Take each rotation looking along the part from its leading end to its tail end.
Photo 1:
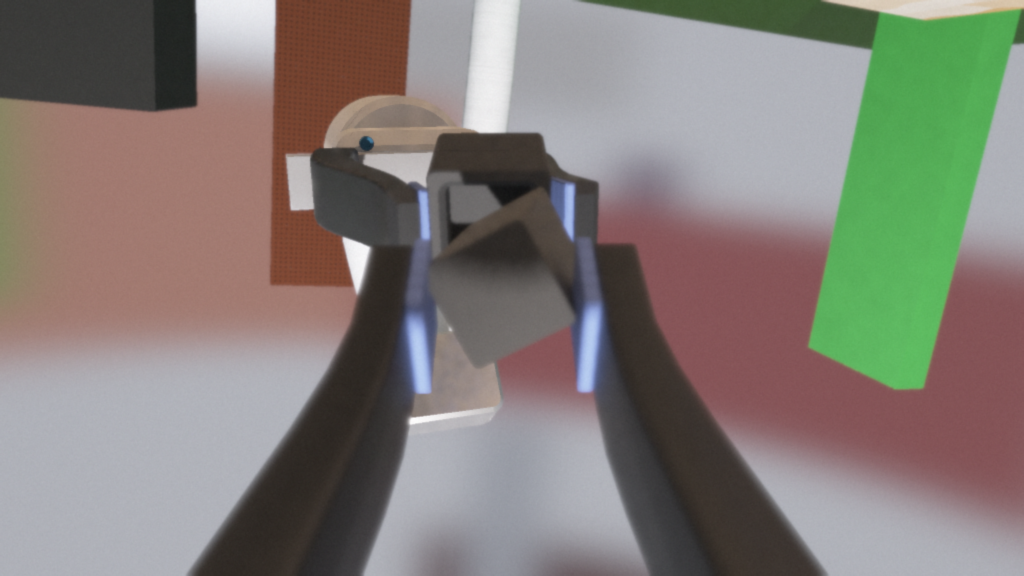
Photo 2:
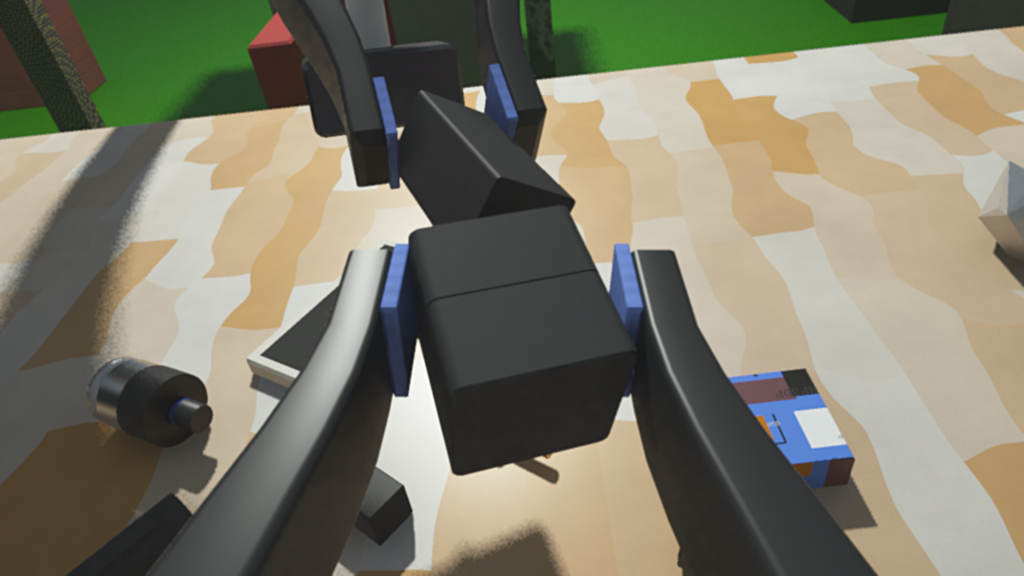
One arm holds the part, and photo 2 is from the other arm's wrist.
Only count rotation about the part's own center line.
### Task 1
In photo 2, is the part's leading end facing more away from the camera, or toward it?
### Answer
toward
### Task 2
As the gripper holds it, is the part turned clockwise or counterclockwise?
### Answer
clockwise
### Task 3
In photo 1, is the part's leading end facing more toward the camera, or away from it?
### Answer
away
